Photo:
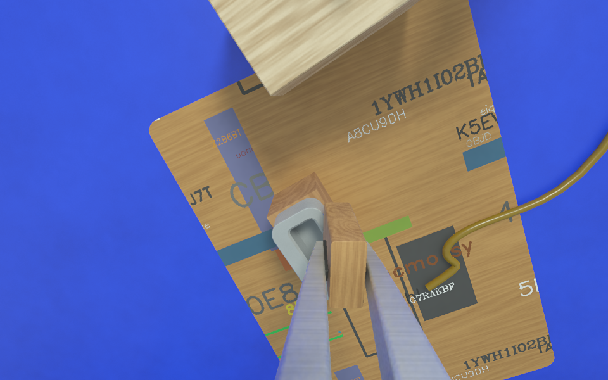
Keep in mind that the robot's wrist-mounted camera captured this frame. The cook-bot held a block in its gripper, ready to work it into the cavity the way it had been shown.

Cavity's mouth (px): (315, 248)
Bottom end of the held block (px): (336, 229)
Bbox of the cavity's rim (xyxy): [288, 218, 341, 276]
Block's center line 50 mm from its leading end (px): (346, 271)
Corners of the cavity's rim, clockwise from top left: (288, 232), (312, 218), (341, 264), (317, 276)
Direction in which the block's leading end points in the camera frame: [-0.01, -0.30, 0.95]
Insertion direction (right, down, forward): [0.00, -0.30, 0.95]
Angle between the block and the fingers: 14 degrees
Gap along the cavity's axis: 1.6 mm
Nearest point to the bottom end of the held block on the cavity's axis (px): (315, 249)
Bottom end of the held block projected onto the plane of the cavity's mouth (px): (336, 228)
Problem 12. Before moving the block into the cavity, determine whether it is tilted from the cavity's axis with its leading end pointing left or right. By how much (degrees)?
Left, 1 degree
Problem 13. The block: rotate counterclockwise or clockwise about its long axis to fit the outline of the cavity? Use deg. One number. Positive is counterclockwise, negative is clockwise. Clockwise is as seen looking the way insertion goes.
31
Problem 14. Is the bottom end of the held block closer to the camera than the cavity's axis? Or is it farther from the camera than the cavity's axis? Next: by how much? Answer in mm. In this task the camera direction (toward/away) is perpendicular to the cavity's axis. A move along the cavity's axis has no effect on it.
Closer, 12.7 mm
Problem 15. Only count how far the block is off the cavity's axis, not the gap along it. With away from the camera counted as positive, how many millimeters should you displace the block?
12.7 mm
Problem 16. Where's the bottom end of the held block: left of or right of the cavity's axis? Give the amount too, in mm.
Right, 15.2 mm
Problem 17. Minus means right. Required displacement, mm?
15.2 mm
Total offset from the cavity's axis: 19.8 mm
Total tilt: 1 degree
